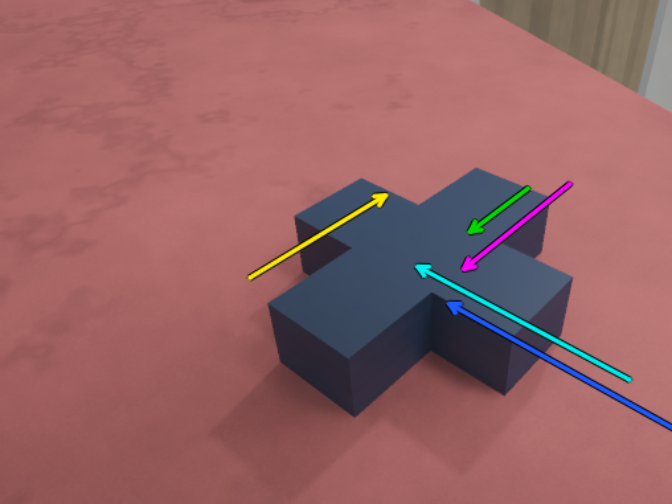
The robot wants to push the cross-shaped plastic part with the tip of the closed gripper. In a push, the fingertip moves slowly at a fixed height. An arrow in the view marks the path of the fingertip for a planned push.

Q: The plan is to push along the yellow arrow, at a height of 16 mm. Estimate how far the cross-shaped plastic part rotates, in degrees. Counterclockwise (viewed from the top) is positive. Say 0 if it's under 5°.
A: -41
